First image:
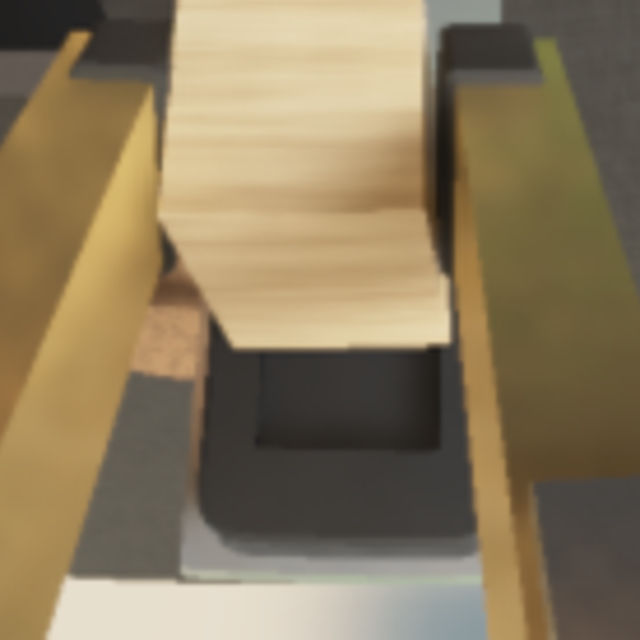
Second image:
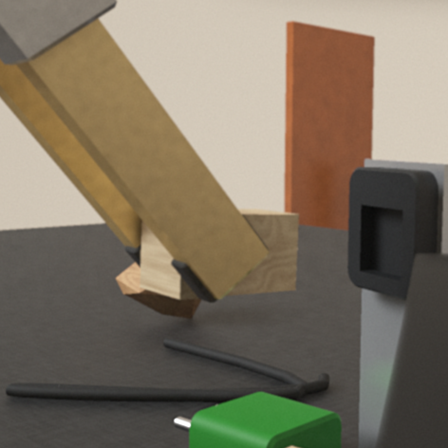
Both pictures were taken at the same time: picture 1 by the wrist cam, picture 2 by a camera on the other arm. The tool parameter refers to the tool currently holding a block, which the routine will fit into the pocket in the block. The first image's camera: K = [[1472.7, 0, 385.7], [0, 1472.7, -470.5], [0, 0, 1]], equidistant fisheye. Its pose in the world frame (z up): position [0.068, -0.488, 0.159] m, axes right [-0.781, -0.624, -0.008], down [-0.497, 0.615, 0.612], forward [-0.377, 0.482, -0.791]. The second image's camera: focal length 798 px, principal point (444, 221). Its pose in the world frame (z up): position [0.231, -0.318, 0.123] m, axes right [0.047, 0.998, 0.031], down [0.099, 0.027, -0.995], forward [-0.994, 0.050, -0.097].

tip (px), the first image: (342, 251)
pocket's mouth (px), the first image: (350, 368)
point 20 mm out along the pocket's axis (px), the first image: (346, 318)
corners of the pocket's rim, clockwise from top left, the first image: (264, 287), (439, 290), (441, 450), (255, 447)
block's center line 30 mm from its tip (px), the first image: (307, 141)
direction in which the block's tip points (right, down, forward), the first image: [0.09, 0.76, 0.64]
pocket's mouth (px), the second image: (380, 241)
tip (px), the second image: (275, 248)
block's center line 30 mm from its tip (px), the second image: (190, 251)
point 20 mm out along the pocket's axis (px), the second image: (333, 245)
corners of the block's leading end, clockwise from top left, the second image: (256, 208), (299, 214), (295, 290), (252, 279)
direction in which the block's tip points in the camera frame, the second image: [0.69, -0.01, 0.73]
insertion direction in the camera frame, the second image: [0.75, -0.04, 0.66]
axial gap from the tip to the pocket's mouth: 42.5 mm
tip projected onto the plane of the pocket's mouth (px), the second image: (380, 240)
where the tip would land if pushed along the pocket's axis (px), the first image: (350, 370)

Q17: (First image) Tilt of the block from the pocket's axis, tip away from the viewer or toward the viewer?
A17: away

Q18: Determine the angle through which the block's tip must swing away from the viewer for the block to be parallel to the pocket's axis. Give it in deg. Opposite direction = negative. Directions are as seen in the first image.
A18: -2

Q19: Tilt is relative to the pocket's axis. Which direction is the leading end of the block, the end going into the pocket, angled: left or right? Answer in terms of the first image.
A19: right

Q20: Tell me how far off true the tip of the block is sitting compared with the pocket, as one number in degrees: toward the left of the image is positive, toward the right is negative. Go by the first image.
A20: -5°

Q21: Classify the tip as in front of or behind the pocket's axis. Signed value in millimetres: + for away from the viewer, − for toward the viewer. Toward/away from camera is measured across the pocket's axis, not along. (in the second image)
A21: 0.0
